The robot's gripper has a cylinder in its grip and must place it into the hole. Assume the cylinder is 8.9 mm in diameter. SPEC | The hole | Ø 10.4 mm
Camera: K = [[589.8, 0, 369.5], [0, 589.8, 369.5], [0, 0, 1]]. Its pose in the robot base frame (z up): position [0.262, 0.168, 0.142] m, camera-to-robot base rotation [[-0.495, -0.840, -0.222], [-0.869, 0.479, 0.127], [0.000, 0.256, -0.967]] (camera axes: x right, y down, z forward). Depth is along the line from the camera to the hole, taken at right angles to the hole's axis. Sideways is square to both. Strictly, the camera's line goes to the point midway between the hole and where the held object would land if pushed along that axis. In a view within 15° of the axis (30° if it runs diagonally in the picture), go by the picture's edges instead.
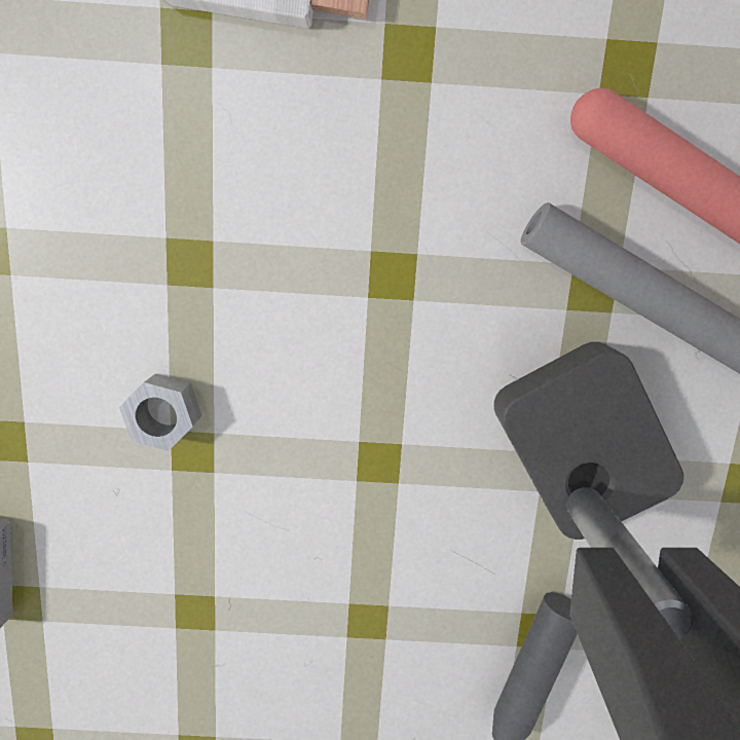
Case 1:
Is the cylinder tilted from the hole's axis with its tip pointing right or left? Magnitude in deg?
Right, 1 degree

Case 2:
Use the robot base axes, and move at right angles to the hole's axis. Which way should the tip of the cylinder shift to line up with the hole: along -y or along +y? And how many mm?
-y, 4 mm

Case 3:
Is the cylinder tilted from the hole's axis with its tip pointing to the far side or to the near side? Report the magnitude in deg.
Far side, 1 degree

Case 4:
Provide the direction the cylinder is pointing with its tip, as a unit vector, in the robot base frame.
[-0.02, -0.02, -1.00]

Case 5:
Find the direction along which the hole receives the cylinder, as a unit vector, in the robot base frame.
[0.00, 0.00, -1.00]

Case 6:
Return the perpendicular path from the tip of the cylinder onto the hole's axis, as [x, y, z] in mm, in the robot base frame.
[3.7, -3.7, 0.0]

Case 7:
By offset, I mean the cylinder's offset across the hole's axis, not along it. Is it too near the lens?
No

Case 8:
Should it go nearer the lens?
Yes

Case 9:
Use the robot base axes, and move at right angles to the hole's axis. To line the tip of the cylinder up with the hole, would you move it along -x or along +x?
+x

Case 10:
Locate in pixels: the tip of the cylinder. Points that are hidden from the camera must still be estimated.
x=583, y=502

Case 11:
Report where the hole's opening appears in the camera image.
x=590, y=483

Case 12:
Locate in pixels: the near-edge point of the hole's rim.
x=578, y=468

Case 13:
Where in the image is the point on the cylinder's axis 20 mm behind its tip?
x=613, y=544

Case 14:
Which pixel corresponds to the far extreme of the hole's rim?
x=601, y=498

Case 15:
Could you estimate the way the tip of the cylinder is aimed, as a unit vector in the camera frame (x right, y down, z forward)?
[0.02, -0.25, 0.97]

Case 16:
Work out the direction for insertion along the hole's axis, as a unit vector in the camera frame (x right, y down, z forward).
[0.00, -0.26, 0.97]

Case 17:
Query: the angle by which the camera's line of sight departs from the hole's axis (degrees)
32 degrees

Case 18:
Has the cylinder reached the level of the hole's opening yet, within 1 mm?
Yes

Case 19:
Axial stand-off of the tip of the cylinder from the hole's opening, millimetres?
0 mm

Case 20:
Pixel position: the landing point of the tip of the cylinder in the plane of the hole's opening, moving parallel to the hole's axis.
x=582, y=501

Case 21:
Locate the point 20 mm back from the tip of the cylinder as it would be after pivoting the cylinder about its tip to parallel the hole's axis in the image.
x=615, y=545

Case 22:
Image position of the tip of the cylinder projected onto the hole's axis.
x=590, y=483
